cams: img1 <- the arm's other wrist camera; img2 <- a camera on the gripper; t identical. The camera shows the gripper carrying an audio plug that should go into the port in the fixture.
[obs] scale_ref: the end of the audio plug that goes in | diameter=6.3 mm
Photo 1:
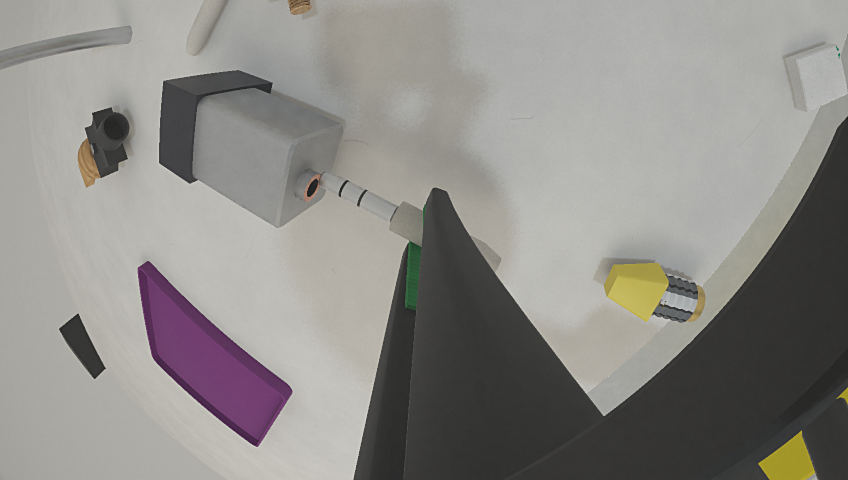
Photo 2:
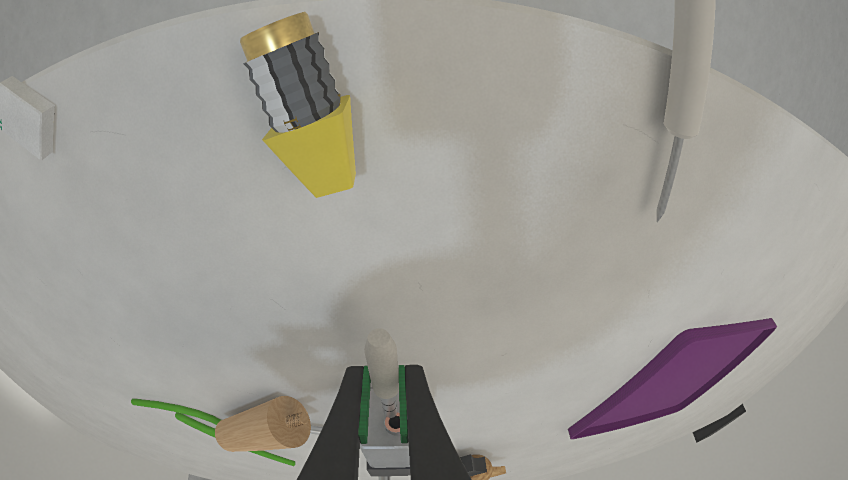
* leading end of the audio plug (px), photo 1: (322, 177)
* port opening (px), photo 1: (312, 187)
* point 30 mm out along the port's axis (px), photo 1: (388, 227)
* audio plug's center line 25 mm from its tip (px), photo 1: (383, 208)
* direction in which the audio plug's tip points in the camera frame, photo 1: [-0.89, -0.46, 0.05]
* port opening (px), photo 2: (395, 422)
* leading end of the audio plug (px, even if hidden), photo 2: (390, 412)
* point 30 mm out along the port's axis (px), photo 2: (392, 397)
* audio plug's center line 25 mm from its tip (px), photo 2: (387, 391)
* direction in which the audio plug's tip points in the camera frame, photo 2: [-0.02, 0.76, 0.65]
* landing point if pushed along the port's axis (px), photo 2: (390, 412)
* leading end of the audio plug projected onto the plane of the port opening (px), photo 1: (321, 177)
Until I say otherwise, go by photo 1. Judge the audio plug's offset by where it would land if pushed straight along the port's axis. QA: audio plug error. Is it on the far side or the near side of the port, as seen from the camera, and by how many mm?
Far side, 3.2 mm
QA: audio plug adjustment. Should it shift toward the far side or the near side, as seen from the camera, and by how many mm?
Near side, 3.2 mm
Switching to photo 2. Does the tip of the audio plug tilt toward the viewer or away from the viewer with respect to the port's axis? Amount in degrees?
0°
